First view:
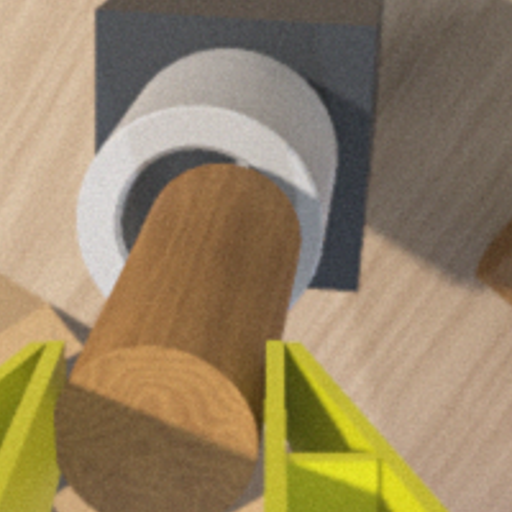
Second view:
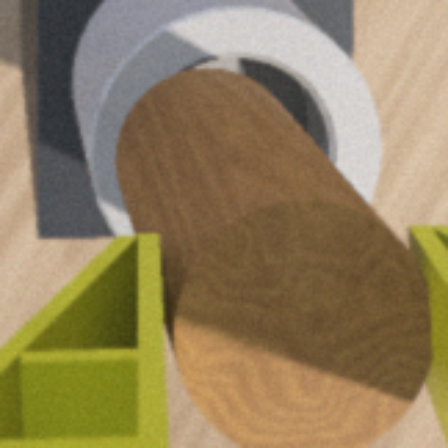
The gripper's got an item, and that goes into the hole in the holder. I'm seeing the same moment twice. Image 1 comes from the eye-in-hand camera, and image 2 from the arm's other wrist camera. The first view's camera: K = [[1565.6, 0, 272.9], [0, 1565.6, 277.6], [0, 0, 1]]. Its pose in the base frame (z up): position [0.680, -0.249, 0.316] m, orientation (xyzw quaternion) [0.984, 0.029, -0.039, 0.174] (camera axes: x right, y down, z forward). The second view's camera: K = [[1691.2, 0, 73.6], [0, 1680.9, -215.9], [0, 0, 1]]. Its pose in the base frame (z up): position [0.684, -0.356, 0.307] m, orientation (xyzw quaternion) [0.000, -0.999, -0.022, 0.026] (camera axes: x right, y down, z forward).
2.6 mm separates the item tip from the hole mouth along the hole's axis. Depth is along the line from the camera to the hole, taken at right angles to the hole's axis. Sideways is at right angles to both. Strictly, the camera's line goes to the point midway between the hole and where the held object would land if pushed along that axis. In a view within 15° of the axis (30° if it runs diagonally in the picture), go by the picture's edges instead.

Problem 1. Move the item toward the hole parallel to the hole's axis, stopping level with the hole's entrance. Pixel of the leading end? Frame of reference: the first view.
(226, 230)
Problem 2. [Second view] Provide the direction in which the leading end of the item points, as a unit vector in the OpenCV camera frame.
[-0.05, -0.01, 1.00]
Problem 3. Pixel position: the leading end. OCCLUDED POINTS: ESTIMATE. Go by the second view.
(206, 159)
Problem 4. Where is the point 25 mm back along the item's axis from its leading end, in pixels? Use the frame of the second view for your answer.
(244, 224)
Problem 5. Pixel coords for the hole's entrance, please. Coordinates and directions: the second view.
(236, 152)
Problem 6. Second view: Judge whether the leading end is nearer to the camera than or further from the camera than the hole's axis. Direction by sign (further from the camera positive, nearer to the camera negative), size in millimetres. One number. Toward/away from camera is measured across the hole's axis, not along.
-2
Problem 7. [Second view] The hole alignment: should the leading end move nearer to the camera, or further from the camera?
Further
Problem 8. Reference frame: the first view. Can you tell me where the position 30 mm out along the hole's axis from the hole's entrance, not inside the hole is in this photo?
(161, 316)
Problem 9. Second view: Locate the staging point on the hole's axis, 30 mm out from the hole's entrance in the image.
(287, 242)
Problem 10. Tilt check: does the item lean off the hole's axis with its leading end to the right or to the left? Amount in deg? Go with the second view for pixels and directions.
1° left
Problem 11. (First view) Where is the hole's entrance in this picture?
(198, 228)
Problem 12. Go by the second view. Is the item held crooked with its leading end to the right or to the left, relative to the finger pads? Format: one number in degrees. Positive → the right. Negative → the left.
-5
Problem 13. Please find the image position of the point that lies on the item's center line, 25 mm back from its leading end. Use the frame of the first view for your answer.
(196, 318)
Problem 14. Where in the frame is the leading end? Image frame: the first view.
(224, 237)
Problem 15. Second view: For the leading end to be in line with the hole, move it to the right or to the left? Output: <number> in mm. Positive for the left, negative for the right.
-3
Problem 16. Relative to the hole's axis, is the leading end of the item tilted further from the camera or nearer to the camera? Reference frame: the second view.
Further
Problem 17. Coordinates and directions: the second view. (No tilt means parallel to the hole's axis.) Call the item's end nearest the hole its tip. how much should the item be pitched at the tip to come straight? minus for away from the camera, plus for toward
+2°
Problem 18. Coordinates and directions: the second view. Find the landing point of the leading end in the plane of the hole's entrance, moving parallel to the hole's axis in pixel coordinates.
(203, 152)
